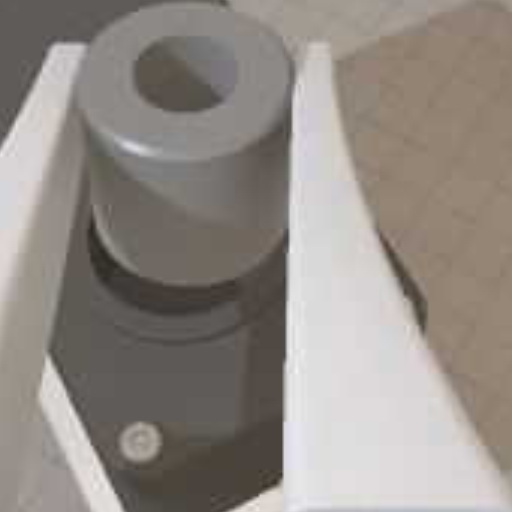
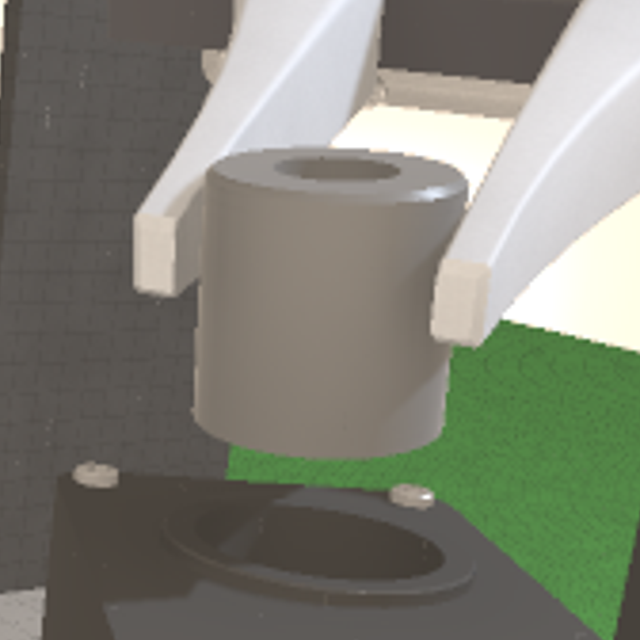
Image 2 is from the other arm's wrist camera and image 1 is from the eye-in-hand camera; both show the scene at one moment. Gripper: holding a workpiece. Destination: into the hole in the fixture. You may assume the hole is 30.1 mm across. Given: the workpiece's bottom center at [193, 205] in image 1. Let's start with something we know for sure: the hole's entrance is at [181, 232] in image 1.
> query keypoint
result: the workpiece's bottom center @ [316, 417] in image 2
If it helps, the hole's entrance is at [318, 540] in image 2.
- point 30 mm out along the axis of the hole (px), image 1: [164, 129]
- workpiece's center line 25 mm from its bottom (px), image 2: [333, 207]
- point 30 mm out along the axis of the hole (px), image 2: [355, 290]
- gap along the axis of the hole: 14 mm
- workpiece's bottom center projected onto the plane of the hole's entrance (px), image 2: [300, 529]
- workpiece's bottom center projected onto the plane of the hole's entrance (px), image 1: [199, 249]
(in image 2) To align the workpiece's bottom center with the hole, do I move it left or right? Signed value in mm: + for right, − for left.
+2
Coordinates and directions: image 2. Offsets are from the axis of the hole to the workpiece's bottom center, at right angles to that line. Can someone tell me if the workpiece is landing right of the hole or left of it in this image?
It's landing left of it.
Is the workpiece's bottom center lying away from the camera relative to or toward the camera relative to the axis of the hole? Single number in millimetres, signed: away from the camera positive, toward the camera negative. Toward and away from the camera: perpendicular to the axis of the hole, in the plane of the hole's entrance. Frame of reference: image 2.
+4
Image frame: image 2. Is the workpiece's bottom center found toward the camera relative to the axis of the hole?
no
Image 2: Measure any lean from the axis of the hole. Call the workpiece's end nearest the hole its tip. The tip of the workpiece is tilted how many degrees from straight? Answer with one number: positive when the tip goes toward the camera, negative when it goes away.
-7°
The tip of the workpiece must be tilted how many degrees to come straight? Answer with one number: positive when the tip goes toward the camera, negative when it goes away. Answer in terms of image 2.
+7°
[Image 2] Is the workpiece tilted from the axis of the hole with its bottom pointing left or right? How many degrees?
right, 4°
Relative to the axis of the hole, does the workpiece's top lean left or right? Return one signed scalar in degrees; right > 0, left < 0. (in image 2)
-4
